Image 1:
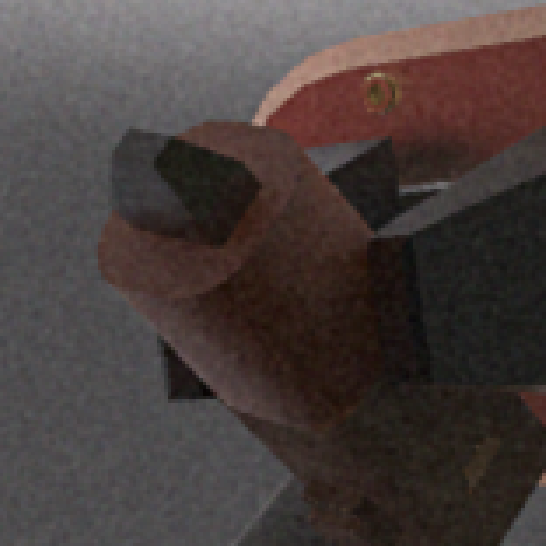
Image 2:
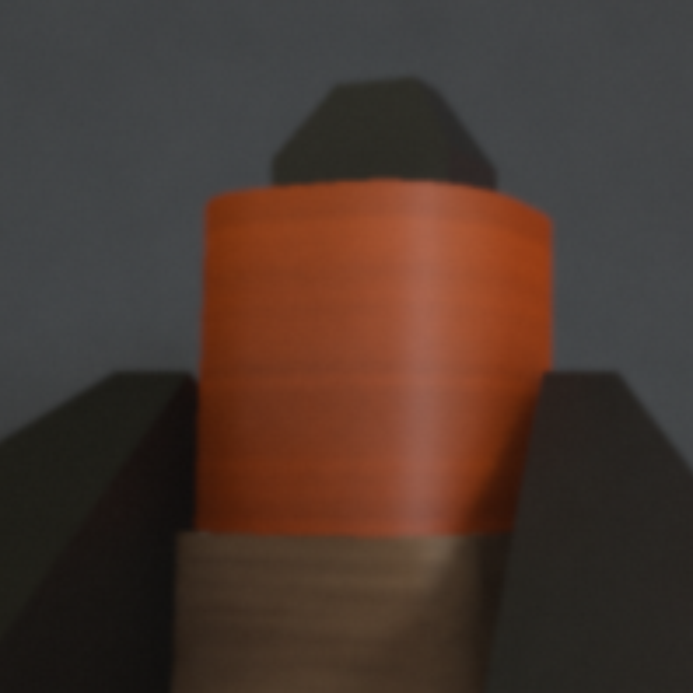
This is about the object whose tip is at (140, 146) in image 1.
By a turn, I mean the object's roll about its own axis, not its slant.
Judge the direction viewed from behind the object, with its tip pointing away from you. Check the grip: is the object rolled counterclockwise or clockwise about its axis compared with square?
Counterclockwise
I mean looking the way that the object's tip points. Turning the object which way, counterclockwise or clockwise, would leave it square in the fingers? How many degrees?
17° clockwise
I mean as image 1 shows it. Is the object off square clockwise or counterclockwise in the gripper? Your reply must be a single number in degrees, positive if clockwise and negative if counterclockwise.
+17
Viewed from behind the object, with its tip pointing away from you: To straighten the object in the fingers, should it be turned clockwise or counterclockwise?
Clockwise
